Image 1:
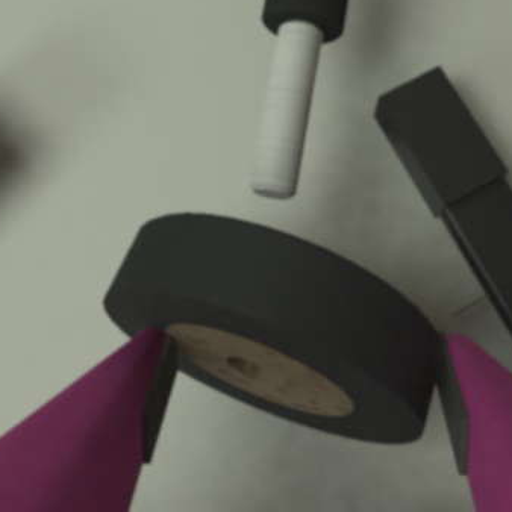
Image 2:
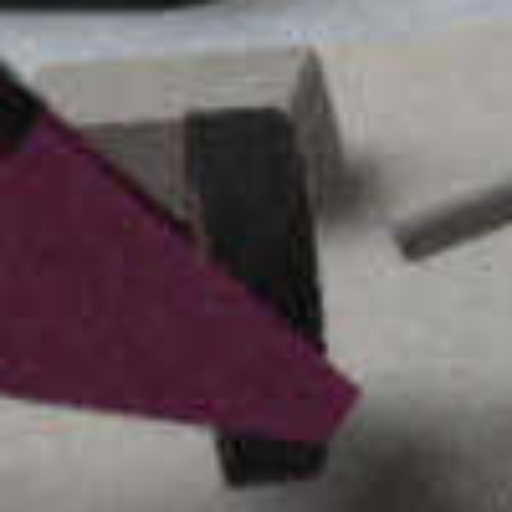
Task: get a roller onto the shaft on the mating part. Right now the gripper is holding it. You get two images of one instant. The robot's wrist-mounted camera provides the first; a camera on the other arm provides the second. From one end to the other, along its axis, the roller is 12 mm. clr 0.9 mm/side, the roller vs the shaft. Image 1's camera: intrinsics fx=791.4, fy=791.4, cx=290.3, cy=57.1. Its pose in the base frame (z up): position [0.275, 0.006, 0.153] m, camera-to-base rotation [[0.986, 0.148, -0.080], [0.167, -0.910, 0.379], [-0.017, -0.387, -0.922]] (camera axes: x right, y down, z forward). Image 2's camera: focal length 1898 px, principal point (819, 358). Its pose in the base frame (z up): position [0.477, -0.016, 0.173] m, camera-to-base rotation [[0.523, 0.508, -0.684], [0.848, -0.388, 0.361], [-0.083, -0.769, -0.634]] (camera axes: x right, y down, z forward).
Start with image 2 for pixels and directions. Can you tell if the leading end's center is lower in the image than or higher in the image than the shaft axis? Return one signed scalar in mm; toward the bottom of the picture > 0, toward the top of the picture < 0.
1.8

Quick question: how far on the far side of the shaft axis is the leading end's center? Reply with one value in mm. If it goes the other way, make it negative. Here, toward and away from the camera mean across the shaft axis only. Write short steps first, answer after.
Image 2: leading end at (300, 292), shaft at (396, 240)
Image 1: leading end at (286, 295), shaft at (271, 194)
Let g be the gap along the axis, d the offset away from image 2's camera, and s the offset downward in image 2
s ≈ 1.8 mm
In image 2 it looks 13.8 mm out along the axis: 0.98 g + 0.19 d = 13.8
In image 1 it looks 4.8 mm across the axis (right is positive): -0.78 d + 0.63 s = 4.8
Solving: g = 15.0 mm, d = -4.7 mm
Answer: -4.7

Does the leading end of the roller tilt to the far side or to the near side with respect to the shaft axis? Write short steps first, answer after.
If it were straight, the roller would be seen about 82° from end-on
It's seen about 84° from end-on
Its tail end leans 84 - 82 = 2° to the far side, so its leading end points to the near side
Answer: near side

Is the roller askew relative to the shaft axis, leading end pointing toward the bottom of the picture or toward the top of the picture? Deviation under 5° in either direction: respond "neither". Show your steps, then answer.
Leading end at (300, 292)
10 mm back along its center line: (219, 300)
If it were straight, that would be at (226, 322)
The difference has a component of 23.0 px toward the top of the picture
At about 7.94 px/mm, that's 23.0 / 7.94 = 2.9 mm
Its tail end leans asin(2.9 / 10) = 17° that way, so its leading end points toward the bottom of the picture
Answer: down
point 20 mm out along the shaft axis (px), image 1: (248, 325)
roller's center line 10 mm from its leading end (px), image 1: (261, 360)
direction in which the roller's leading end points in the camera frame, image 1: [0.35, -0.76, 0.55]
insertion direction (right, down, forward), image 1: [0.17, -0.91, 0.38]
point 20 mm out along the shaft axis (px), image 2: (253, 296)
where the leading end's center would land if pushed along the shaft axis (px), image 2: (408, 250)
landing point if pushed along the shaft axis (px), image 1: (302, 197)

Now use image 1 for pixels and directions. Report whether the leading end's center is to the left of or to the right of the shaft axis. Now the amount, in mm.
4.8 mm right

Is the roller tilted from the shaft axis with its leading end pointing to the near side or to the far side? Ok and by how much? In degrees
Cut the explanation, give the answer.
12° to the far side

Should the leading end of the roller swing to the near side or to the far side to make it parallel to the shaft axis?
near side
